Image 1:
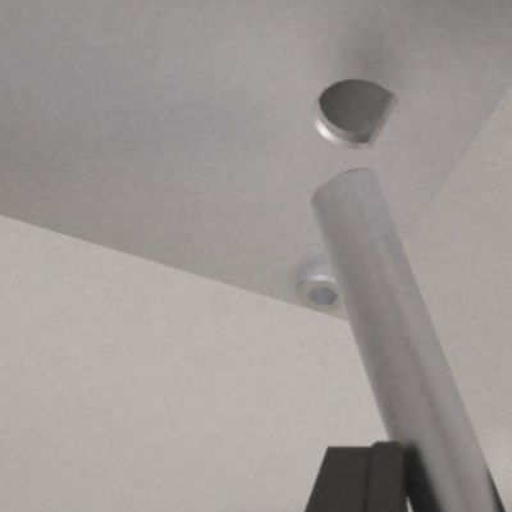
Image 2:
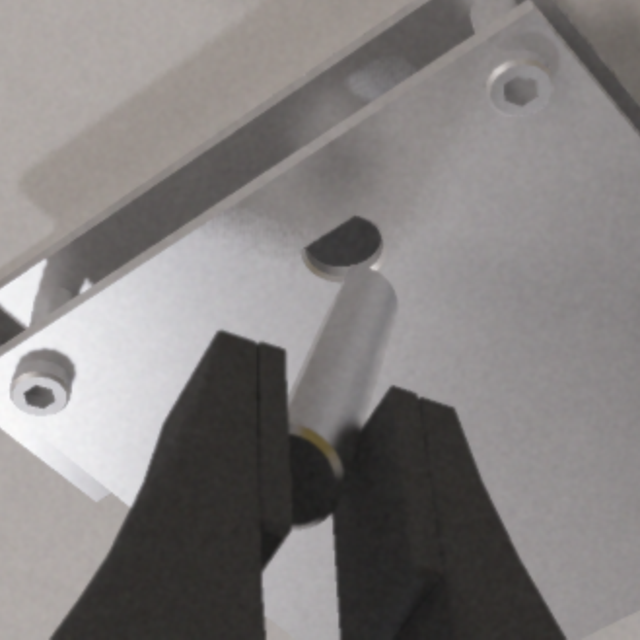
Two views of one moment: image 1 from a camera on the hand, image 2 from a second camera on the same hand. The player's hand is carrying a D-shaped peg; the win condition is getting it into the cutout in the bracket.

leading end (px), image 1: (349, 190)
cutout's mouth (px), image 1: (357, 115)
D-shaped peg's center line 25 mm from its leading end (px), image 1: (444, 449)
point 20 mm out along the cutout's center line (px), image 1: (335, 270)
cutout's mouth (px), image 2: (344, 249)
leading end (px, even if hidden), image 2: (358, 302)
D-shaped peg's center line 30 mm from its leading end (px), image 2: (302, 442)
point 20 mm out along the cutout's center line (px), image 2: (361, 399)
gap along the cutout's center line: 9.2 mm
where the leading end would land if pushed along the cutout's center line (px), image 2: (350, 239)
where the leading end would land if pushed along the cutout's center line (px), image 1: (358, 126)
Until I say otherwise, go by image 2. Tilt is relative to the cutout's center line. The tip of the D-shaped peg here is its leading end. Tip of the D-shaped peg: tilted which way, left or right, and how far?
10° to the right
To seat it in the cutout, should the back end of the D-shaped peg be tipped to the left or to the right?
right
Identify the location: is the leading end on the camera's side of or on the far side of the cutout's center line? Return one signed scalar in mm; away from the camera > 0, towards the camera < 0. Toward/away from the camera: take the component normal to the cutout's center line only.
-1.2
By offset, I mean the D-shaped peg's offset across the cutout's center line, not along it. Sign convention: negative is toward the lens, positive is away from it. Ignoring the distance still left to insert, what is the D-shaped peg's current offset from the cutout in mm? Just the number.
-1.2
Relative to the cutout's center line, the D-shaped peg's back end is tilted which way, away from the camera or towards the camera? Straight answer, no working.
towards
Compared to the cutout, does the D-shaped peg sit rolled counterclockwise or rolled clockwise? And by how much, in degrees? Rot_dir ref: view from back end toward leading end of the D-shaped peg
counterclockwise, 27°
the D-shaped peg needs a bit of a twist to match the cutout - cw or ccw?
cw
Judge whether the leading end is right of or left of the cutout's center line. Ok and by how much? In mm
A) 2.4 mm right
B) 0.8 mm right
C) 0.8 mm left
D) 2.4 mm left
B
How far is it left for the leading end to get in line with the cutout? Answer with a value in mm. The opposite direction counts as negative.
+0.8
